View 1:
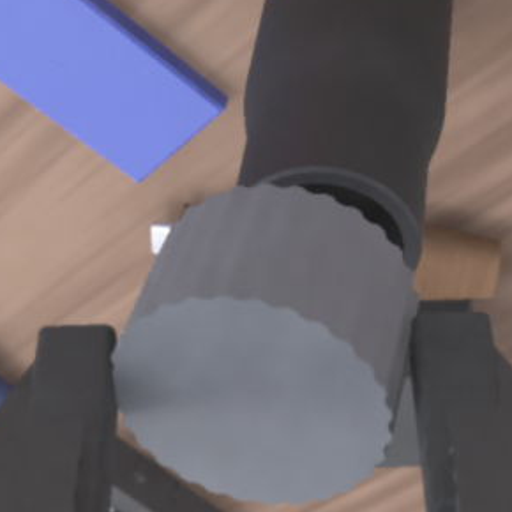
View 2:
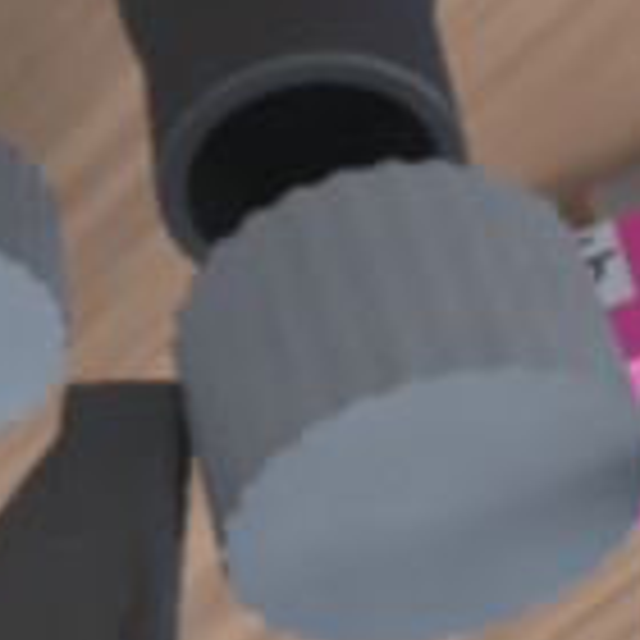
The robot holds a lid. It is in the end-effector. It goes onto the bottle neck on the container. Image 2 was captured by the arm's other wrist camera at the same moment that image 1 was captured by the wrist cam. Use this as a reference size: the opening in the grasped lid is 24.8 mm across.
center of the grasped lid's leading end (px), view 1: [286, 293]
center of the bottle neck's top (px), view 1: [323, 245]
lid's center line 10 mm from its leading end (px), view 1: [266, 352]
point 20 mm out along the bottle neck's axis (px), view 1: [305, 367]
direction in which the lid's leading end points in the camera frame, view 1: [0.23, -0.69, 0.69]
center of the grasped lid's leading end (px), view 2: [378, 316]
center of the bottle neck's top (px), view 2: [314, 186]
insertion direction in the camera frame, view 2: [-0.15, -0.74, 0.66]
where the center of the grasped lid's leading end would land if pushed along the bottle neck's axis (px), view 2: [357, 211]
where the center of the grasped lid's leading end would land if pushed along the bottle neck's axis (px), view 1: [298, 225]

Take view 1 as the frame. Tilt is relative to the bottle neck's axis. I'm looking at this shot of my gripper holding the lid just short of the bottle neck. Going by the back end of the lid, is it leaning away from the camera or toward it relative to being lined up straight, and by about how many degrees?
Toward the camera, 4°

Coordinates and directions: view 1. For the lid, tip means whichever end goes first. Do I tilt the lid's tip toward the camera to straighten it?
Yes.

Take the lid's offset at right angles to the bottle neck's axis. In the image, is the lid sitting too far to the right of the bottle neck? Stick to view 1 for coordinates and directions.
No

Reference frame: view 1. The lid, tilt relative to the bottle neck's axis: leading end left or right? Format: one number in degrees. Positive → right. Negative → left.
6

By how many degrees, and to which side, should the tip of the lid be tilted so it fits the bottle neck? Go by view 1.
6° to the left

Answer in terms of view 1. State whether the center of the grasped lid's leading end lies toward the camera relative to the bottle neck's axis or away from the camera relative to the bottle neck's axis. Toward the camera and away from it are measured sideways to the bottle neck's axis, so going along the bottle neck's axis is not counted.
toward

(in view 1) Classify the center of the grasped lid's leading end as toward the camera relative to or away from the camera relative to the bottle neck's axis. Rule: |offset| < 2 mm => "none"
toward
